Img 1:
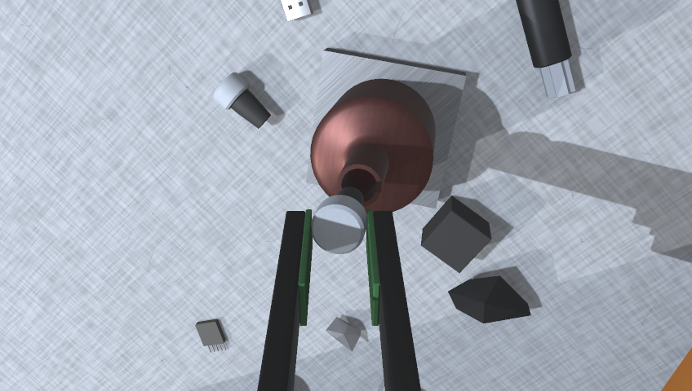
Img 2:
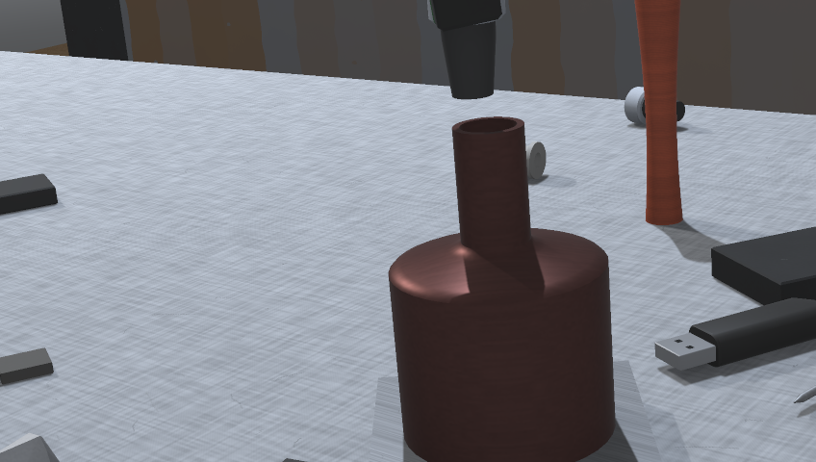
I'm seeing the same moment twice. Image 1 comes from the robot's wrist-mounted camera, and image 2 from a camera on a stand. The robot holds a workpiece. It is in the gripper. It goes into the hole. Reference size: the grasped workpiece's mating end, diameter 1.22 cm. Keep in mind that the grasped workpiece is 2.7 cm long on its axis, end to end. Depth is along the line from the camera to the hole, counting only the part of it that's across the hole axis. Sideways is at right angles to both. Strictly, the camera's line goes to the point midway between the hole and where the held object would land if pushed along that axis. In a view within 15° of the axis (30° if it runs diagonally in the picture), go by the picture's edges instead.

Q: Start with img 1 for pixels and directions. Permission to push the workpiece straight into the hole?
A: No. Move the workpiece 1.0 mm right and 3.2 mm to the near side. Then slide it straight in.
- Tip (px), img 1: [350, 199]
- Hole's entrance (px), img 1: [359, 185]
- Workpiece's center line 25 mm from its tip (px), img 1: [337, 228]
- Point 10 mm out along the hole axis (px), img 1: [354, 195]
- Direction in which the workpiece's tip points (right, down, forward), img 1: [0.16, -0.36, 0.92]
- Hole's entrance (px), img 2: [488, 125]
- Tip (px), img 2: [472, 94]
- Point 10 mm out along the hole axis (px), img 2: [485, 81]
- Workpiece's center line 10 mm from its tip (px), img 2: [469, 50]
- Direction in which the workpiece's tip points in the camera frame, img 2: [0.09, 0.95, 0.30]
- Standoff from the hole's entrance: 6.9 mm
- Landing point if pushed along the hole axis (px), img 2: [475, 124]
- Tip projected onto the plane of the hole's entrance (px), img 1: [353, 192]
